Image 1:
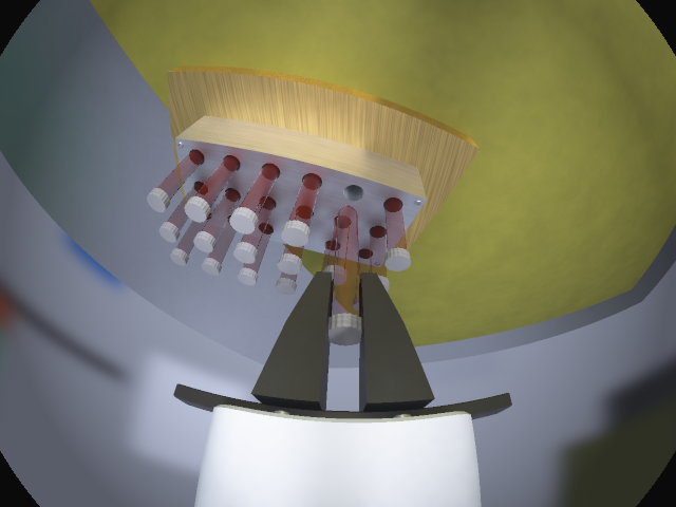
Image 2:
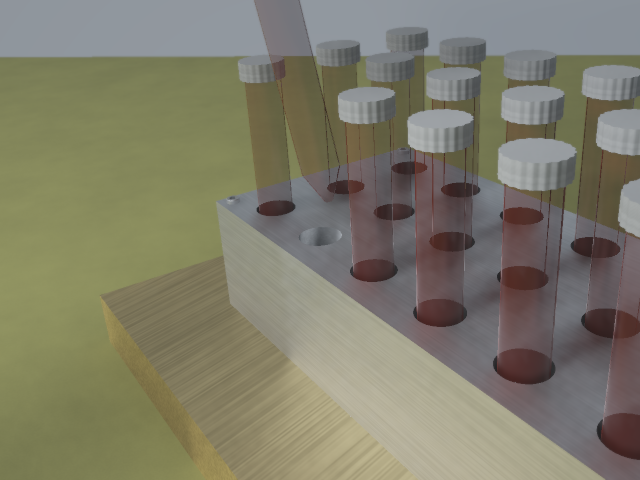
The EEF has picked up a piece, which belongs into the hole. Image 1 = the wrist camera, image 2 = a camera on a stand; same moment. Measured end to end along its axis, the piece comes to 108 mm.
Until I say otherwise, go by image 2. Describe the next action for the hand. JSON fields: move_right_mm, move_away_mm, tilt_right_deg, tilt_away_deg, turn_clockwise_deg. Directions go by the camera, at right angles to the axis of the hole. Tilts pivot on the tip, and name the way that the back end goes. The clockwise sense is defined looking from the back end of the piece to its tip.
{"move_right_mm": -4.0, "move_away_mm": 1.0, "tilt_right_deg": 10, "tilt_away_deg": 5, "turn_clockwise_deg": 0}
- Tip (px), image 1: [347, 206]
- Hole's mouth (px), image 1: [353, 193]
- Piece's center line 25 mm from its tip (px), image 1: [347, 225]
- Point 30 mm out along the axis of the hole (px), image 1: [351, 218]
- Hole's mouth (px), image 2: [320, 236]
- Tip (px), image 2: [328, 199]
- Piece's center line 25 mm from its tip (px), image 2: [312, 137]
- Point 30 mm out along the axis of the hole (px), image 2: [314, 159]
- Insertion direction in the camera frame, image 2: [0.07, 0.90, 0.44]
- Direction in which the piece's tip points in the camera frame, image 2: [0.23, 0.83, 0.50]
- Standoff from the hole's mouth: 14.7 mm
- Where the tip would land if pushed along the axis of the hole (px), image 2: [331, 236]
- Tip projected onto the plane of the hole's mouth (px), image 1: [349, 194]

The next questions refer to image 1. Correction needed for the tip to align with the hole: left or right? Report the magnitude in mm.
3.5 mm right

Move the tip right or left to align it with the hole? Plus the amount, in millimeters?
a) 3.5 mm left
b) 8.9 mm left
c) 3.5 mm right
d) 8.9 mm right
c

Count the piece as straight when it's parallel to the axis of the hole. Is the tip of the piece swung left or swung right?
It's swung left.
